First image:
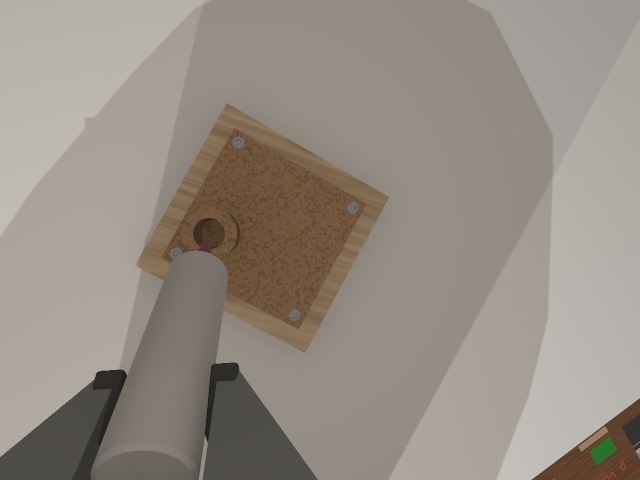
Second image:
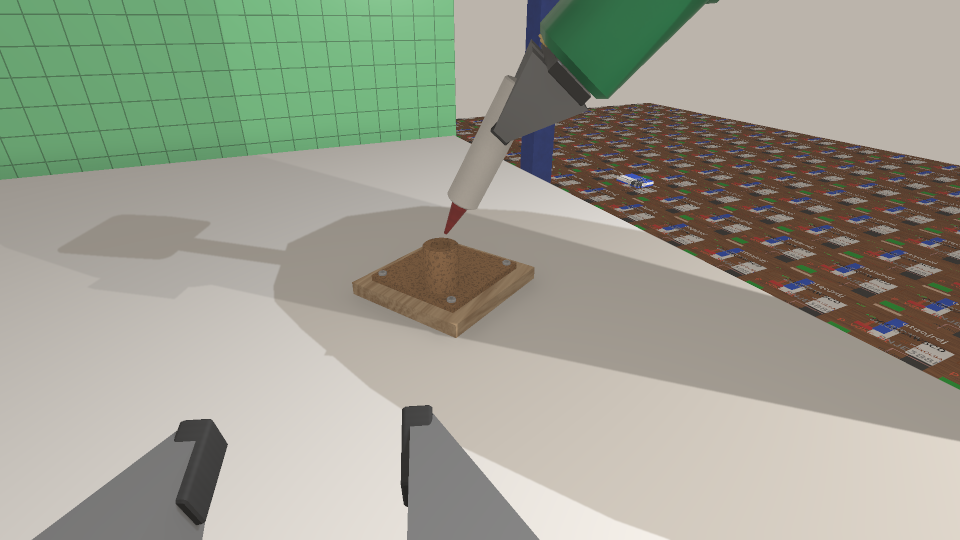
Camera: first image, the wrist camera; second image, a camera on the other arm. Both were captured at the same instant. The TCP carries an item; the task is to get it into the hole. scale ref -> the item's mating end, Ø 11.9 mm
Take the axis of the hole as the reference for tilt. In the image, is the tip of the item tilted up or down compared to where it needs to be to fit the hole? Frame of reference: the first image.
up
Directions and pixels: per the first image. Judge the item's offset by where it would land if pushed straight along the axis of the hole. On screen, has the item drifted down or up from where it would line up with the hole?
Down
